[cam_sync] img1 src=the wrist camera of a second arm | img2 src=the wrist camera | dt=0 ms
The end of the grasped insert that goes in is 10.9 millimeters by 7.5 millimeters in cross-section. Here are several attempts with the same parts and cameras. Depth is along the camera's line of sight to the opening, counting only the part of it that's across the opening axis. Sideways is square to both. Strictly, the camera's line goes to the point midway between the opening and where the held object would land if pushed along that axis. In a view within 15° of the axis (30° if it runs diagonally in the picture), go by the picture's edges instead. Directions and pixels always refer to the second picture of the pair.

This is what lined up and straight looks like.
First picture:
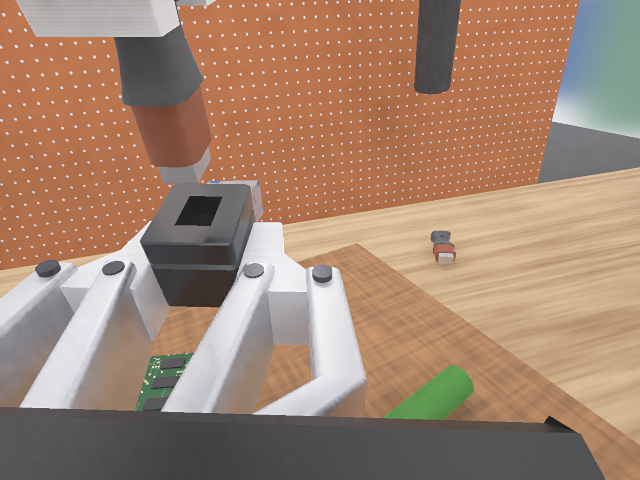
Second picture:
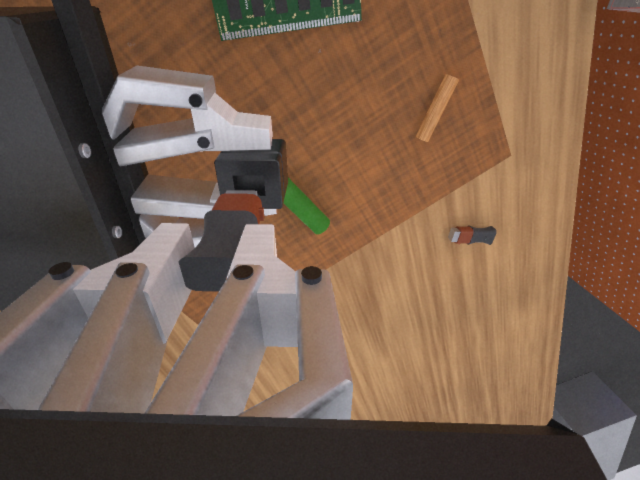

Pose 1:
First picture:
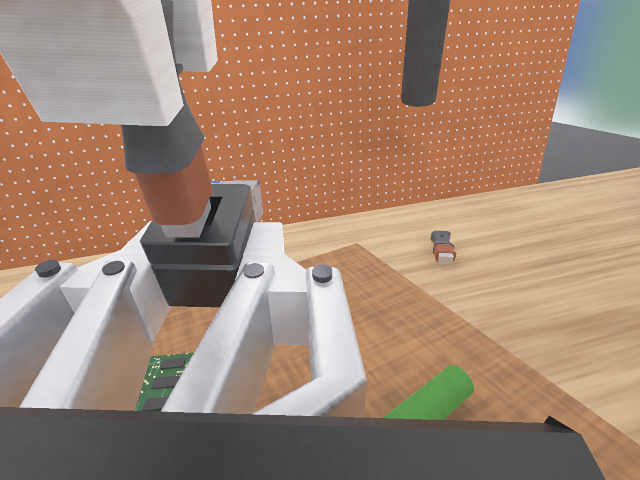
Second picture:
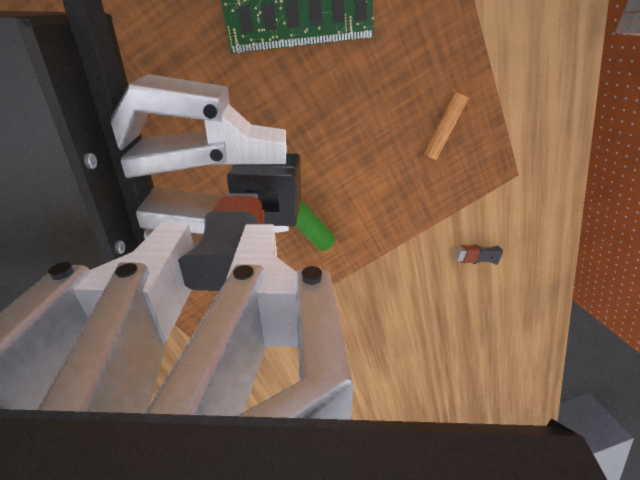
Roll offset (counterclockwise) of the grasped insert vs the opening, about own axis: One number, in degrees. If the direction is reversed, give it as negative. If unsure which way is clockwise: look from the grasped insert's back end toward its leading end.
1

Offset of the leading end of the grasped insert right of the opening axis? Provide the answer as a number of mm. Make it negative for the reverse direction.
-6

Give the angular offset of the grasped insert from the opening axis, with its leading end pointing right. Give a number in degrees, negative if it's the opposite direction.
0

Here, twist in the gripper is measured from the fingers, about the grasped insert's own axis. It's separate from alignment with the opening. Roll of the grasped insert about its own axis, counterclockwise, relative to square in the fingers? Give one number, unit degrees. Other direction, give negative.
0
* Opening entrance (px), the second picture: [262, 201]
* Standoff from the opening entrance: 1 mm
